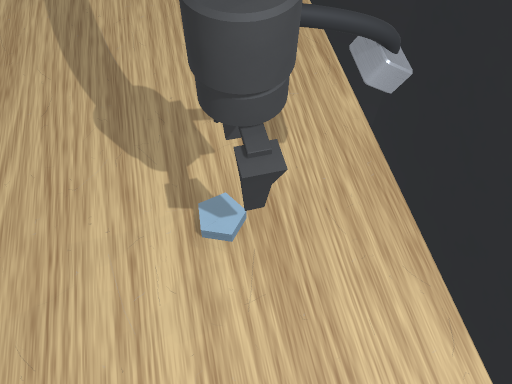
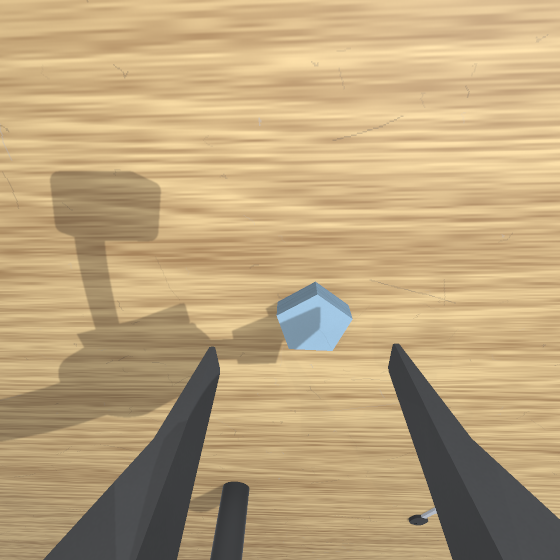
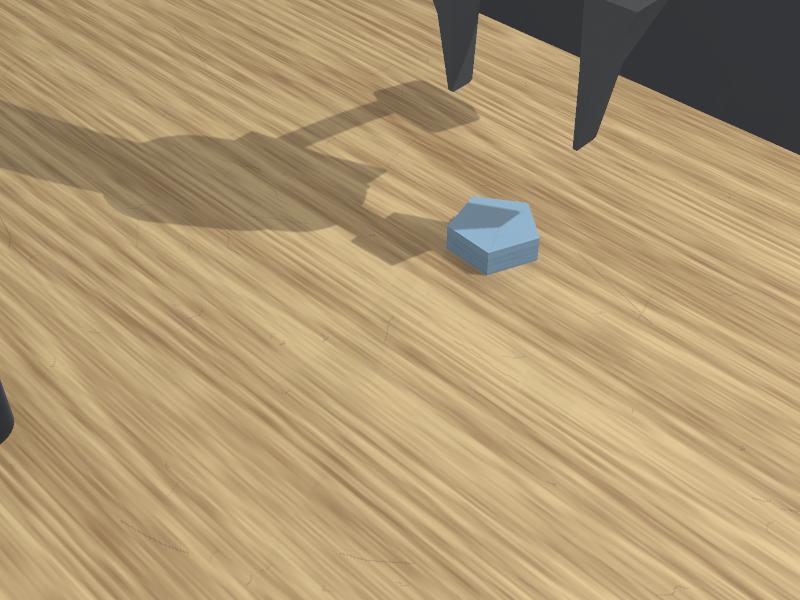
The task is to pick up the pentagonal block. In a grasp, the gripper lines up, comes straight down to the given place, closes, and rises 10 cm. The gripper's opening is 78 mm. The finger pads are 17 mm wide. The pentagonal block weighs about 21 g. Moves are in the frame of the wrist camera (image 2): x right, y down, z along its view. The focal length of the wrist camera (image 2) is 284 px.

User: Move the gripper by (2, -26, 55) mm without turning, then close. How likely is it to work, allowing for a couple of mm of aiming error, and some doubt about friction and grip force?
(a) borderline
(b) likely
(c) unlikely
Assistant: c

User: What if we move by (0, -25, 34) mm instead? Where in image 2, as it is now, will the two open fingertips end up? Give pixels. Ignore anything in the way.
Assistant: (230, 298) and (366, 294)

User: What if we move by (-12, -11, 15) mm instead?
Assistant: (200, 328) and (354, 325)

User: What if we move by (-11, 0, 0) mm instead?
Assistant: (194, 358) and (366, 355)

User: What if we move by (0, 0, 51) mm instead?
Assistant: (235, 336) and (358, 333)

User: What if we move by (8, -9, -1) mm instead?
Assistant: (234, 338) and (408, 334)

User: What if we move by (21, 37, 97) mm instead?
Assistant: (270, 370) and (369, 369)

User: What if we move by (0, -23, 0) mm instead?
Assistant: (217, 309) and (390, 304)
